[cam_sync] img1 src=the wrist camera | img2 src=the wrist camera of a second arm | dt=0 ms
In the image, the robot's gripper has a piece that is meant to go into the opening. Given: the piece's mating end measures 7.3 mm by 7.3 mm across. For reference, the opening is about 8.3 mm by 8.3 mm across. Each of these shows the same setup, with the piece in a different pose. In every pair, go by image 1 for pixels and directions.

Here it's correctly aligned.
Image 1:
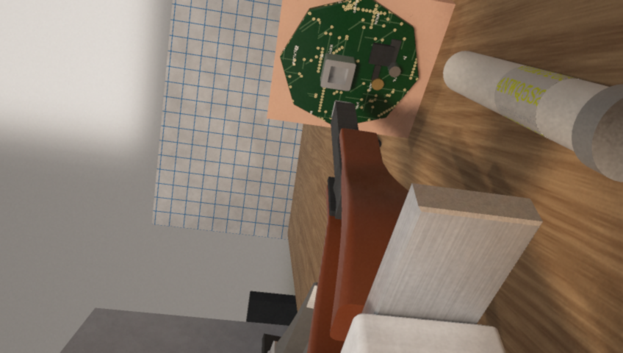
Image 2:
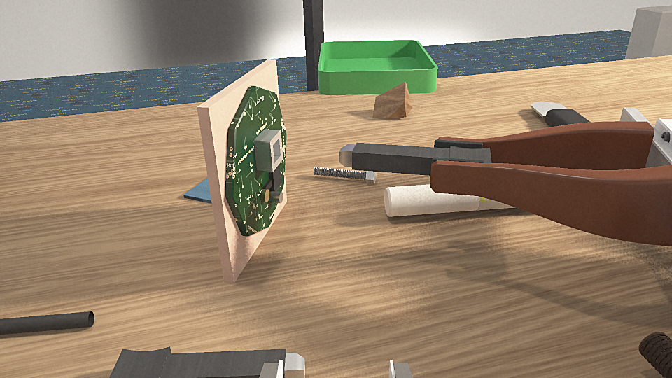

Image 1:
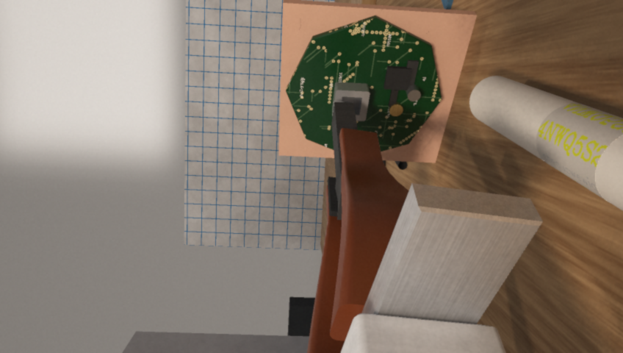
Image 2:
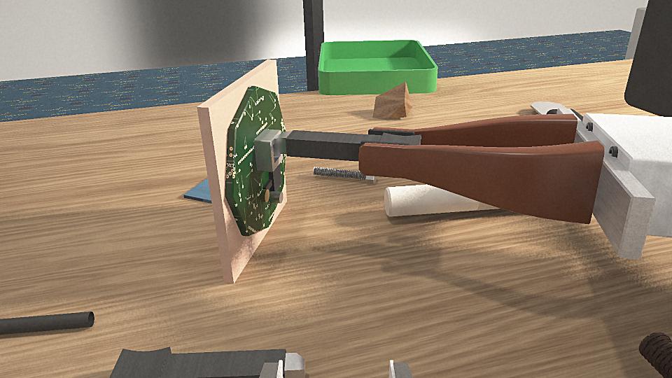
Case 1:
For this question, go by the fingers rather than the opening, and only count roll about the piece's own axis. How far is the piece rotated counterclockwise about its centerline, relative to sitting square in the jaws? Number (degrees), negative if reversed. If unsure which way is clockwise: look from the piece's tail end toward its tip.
5.6

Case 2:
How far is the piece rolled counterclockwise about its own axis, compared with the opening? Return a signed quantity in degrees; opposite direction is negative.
-0.3
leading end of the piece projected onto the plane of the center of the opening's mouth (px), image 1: (341, 105)
